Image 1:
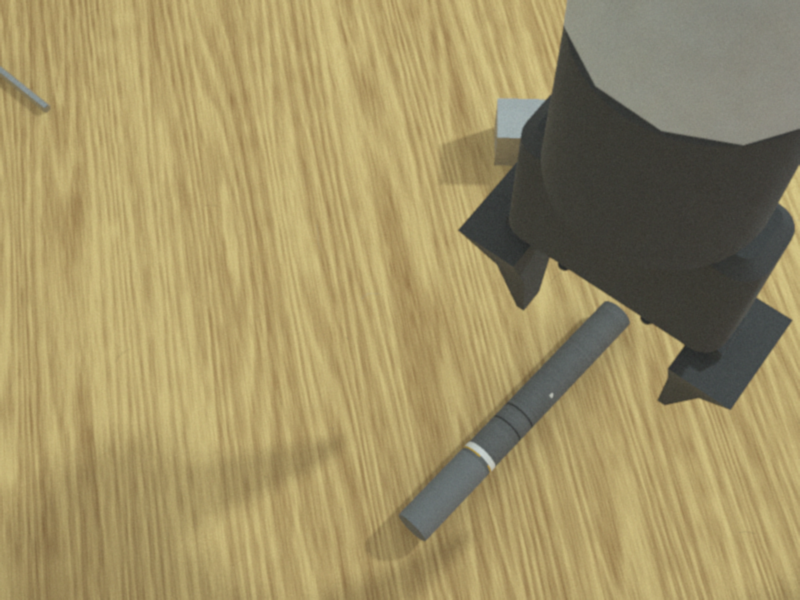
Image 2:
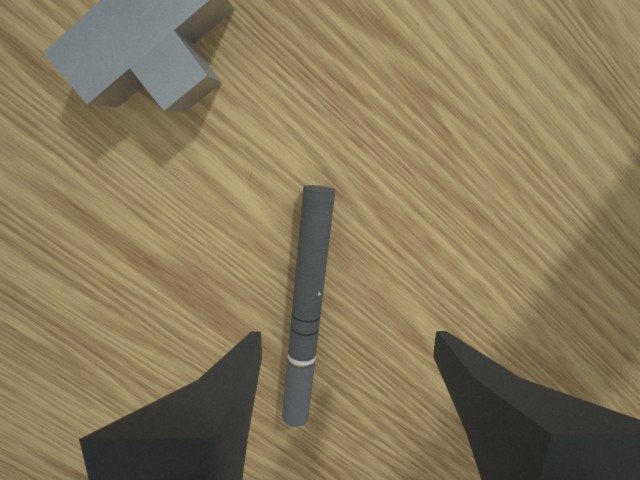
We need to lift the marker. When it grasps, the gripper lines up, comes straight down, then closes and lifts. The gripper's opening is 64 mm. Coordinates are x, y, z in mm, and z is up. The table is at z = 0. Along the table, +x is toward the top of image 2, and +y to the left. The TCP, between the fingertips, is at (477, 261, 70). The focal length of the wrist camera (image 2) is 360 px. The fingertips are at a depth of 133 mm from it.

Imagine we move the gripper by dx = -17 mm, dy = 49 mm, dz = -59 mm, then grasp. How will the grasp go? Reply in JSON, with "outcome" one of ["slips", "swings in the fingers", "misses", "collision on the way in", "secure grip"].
{"outcome": "collision on the way in"}

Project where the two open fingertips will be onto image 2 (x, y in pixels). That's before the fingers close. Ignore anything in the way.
(186, 308) and (306, 308)

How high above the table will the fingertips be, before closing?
11 mm

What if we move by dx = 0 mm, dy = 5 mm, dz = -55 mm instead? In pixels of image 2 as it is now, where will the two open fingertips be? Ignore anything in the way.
(265, 282) and (389, 282)

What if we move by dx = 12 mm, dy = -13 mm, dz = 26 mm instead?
(293, 359) and (511, 357)

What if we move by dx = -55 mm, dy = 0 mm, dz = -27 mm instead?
(274, 409) and (406, 408)

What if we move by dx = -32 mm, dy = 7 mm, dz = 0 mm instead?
(246, 414) and (408, 413)

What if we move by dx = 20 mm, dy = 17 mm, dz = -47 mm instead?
(237, 251) and (371, 251)

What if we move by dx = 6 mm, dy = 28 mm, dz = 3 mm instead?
(180, 334) and (362, 333)

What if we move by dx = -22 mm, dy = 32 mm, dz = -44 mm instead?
(211, 331) and (339, 331)
